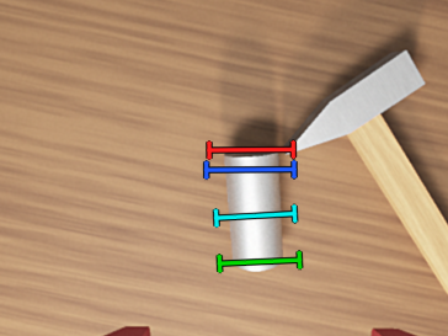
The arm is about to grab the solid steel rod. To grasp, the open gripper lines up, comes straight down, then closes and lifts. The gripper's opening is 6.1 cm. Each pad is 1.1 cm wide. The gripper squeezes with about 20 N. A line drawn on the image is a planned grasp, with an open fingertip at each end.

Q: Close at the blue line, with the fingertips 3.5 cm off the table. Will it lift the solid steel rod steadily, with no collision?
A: No
